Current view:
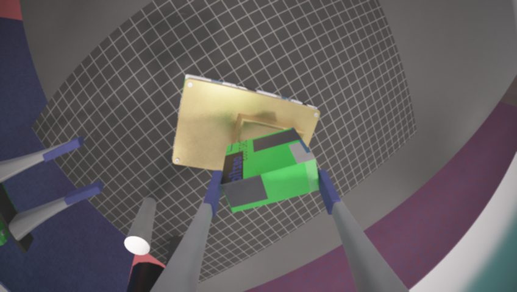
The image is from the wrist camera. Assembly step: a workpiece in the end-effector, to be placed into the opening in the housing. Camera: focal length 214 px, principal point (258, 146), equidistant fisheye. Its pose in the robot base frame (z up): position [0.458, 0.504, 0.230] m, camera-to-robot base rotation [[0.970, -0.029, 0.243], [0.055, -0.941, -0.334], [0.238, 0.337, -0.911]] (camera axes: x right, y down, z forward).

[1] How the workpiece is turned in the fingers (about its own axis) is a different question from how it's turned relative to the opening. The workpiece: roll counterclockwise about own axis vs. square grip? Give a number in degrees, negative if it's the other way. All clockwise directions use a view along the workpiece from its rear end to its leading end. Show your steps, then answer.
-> Across its leading end, its midline runs from (232, 156) to (295, 139)
Square in the fingers, that would run from (230, 148) to (295, 147)
So it's rolled about 15° counterclockwise
Final answer: +15
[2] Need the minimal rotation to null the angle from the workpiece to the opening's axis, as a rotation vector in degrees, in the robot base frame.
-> [1, 9, 1]
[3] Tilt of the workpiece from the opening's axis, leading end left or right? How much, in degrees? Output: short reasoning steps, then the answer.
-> Leading end at (263, 147)
50 mm back along its center line: (270, 179)
If it were straight, that would be at (282, 180)
The difference has a component of 11.7 px left
At about 1.52 px/mm, that's 11.7 / 1.52 = 7.7 mm
Its rear end leans asin(7.7 / 50) = 9° that way, so its leading end points right
Final answer: Right, 9°
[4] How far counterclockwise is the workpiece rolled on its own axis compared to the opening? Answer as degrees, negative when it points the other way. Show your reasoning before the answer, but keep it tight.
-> Across its leading end, its midline runs from (232, 156) to (295, 139)
Matched to the opening, that would run from (231, 140) to (293, 155)
So it's rolled about 31° counterclockwise
Final answer: +31
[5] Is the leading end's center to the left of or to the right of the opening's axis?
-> Left
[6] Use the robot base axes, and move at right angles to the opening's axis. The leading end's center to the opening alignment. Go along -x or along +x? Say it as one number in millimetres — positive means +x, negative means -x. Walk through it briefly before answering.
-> Move right ≈ 14.5 mm, along [1.00, 0.07, 0.02]
Move toward the bottom of the picture ≈ 8.2 mm, along [0.08, -0.99, -0.08]
x: 14.5 × 1.0 + 8.2 × 0.08 = 15.2 mm
Final answer: +15.2
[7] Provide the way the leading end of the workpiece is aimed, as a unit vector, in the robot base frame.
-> [0.17, 0.06, -0.98]
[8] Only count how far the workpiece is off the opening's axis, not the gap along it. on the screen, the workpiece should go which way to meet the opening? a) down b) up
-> a
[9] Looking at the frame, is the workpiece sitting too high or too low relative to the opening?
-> Too high
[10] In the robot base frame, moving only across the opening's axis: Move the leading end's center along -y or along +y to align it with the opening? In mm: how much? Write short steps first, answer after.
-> Move right ≈ 14.5 mm, along [1.00, 0.07, 0.02]
Move toward the bottom of the picture ≈ 8.2 mm, along [0.08, -0.99, -0.08]
y: 14.5 × 0.07 + 8.2 × -0.99 = -7.1 mm
Final answer: -y, 7.1 mm
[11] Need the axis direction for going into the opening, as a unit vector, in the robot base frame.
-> [0.02, 0.08, -1.00]
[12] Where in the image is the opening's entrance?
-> (270, 141)
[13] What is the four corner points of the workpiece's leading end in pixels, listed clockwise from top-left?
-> (228, 145), (292, 127), (297, 149), (236, 166)
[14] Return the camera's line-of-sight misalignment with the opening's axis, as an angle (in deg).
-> 29°
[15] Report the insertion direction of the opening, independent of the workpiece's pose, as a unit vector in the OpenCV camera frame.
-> [-0.22, -0.41, 0.88]
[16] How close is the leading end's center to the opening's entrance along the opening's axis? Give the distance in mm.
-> 28.5 mm
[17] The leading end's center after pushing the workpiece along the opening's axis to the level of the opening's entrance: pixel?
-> (256, 135)
